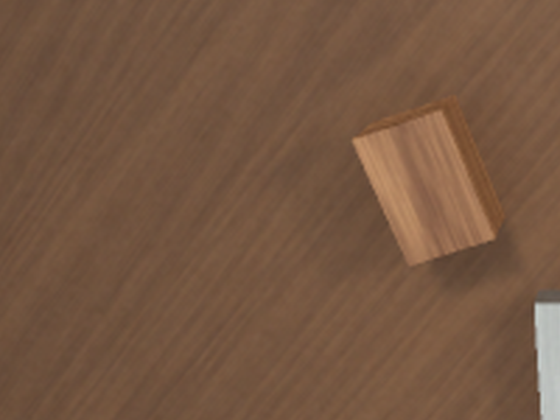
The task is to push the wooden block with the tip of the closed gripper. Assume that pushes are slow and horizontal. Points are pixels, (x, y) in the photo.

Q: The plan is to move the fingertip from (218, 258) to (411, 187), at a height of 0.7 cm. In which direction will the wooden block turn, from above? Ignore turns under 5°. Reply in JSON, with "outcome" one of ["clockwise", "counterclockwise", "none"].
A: {"outcome": "none"}
